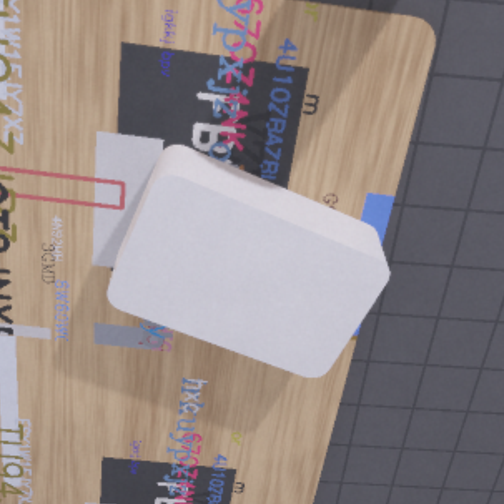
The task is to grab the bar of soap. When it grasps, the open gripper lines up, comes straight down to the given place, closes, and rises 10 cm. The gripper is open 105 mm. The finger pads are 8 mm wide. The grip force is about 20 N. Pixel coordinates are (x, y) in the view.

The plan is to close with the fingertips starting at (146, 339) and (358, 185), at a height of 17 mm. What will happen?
It's held firmly, and lifts cleanly.
